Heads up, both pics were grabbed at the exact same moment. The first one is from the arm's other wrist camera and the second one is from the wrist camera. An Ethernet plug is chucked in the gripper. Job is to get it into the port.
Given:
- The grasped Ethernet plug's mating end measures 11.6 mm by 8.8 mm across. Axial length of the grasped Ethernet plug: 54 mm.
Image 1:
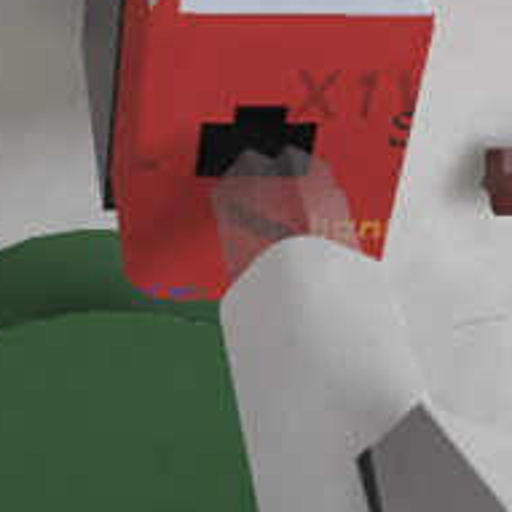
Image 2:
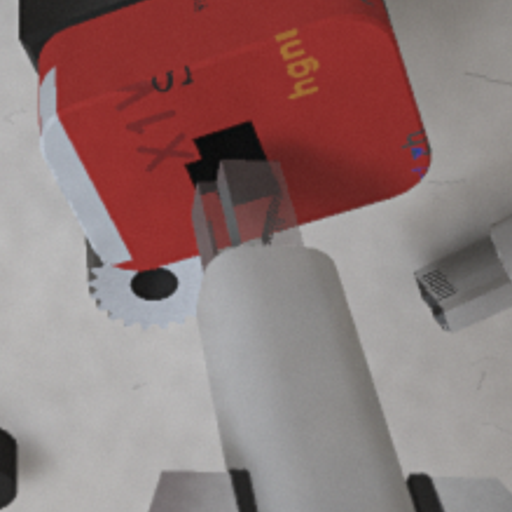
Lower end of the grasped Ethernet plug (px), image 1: [275, 189]
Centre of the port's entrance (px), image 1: [255, 150]
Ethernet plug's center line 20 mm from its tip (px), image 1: [313, 331]
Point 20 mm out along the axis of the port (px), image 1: [289, 276]
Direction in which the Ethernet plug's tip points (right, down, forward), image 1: [-0.01, -0.61, 0.79]
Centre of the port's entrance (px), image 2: [237, 166]
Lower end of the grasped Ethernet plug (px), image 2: [241, 198]
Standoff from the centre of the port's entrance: 6.7 mm
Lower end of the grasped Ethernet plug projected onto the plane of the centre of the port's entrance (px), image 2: [234, 160]
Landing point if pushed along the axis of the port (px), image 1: [264, 149]
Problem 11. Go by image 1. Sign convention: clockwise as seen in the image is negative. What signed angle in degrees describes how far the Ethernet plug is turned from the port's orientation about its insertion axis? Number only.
-27
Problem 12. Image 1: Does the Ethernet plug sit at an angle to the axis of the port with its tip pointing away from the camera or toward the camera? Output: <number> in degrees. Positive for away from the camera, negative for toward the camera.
-3
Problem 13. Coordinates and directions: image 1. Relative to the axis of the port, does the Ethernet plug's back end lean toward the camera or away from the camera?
Away
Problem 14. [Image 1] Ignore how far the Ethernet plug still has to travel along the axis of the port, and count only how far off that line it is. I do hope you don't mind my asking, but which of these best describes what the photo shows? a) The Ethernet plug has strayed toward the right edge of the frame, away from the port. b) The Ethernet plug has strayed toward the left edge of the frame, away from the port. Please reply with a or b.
a
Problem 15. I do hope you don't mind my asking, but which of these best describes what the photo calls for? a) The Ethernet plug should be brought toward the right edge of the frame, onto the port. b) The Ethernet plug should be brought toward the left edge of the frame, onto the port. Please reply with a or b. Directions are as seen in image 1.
b
